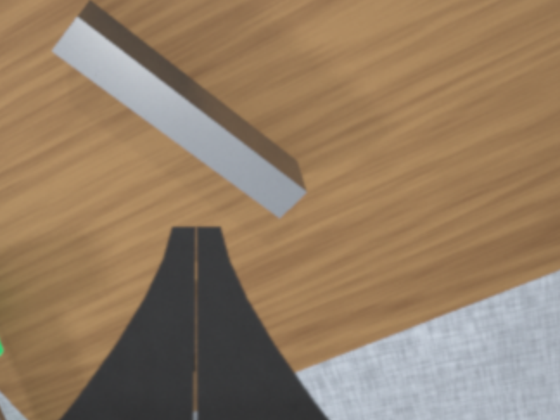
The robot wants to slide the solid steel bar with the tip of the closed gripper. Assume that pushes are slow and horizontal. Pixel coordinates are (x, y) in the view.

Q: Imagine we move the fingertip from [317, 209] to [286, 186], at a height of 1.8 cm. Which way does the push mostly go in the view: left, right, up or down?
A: left

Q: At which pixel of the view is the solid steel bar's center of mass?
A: [187, 111]

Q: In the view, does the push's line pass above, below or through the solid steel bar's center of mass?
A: Through it

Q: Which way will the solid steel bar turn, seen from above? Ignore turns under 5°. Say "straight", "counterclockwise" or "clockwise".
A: straight
